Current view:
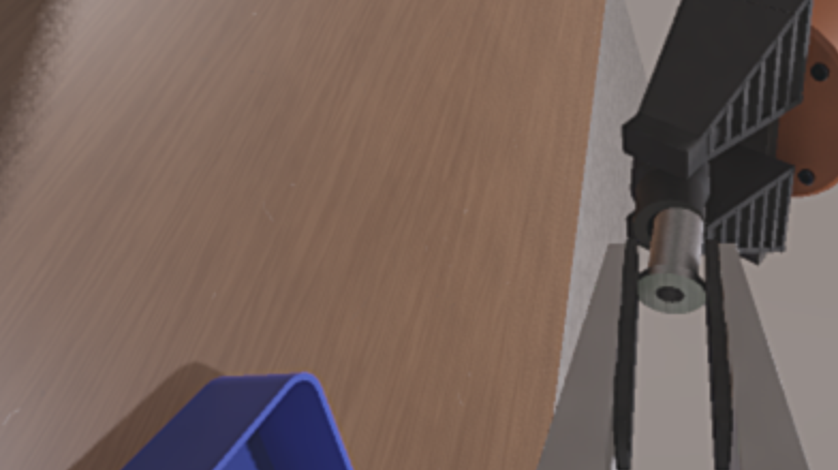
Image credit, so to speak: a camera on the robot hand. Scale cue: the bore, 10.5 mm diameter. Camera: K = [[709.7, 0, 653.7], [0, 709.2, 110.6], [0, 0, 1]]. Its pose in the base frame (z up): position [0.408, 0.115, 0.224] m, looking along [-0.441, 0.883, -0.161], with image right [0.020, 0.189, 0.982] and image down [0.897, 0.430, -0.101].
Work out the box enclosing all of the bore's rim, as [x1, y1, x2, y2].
[646, 210, 693, 245]
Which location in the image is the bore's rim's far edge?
(670, 245)
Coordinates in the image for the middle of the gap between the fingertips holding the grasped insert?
(671, 264)
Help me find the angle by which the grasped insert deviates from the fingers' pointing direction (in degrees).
12.4
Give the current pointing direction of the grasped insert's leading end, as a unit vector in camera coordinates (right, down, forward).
[0.13, -0.67, 0.73]
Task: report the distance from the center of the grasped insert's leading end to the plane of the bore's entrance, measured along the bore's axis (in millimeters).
7
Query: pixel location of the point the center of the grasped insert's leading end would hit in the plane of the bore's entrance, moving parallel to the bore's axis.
(678, 203)
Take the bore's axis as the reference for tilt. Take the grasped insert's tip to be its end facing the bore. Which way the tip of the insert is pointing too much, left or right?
It points too much to the right.
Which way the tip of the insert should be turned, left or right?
It should be turned to the left.
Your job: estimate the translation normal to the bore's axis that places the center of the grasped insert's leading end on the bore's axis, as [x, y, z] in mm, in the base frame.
[3.7, 5.8, -3.0]
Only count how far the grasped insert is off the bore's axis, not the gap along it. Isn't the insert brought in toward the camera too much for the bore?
Yes
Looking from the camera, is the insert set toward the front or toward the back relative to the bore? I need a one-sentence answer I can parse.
It is set toward the front.
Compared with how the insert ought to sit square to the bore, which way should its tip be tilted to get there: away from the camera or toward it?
Away from the camera
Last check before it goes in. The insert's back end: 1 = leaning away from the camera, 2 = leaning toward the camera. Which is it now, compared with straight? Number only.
1
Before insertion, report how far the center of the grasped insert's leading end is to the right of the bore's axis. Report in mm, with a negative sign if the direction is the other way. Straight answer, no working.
+2
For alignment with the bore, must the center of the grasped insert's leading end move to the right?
no
